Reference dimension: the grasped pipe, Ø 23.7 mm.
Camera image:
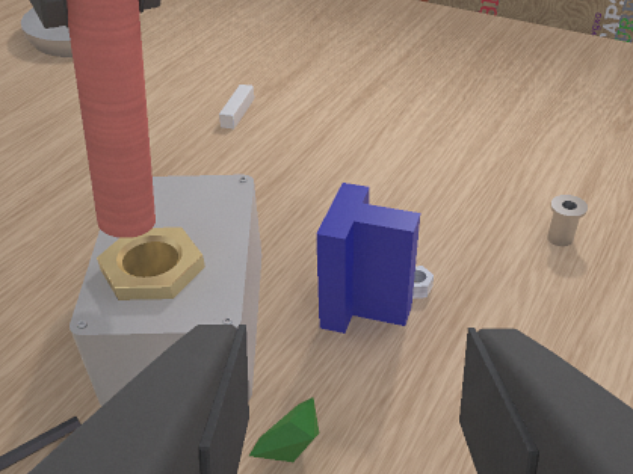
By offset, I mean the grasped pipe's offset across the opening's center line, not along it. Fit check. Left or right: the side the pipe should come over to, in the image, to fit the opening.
Right
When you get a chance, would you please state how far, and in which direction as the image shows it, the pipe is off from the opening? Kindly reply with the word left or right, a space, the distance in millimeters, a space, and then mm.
left 6 mm
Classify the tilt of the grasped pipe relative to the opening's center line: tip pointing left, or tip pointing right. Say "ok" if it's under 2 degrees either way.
left
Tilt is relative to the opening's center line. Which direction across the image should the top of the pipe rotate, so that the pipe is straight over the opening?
Left
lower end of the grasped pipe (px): (126, 220)
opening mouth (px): (149, 255)
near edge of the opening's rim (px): (154, 273)
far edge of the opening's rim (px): (145, 239)
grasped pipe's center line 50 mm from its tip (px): (114, 110)
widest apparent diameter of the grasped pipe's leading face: 58 px
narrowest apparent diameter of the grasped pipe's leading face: 34 px
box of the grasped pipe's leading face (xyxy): [97, 204, 155, 238]
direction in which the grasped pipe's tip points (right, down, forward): [-0.11, 0.70, 0.71]
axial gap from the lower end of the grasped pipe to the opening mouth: 21 mm
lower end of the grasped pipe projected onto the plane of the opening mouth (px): (136, 258)
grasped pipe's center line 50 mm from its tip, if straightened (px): (96, 111)
